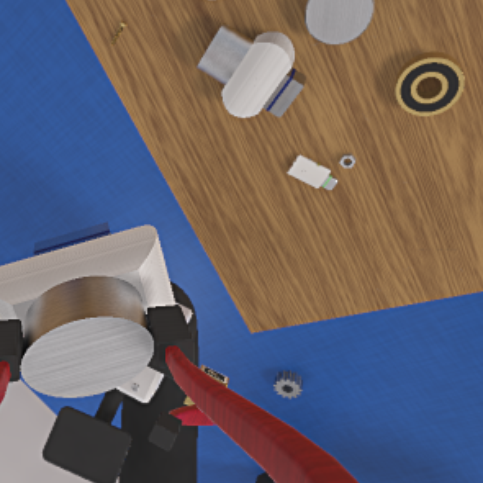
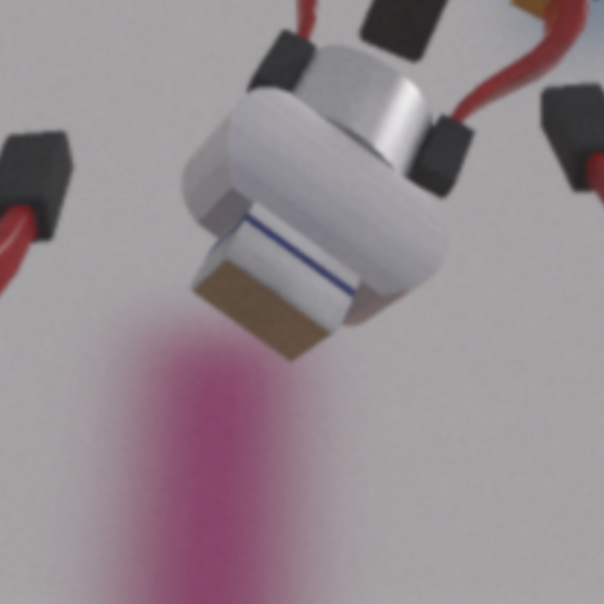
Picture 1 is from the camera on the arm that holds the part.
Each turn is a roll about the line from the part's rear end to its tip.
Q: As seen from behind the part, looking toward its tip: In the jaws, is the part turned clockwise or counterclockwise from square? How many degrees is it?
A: 12° counterclockwise
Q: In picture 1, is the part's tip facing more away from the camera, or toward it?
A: away
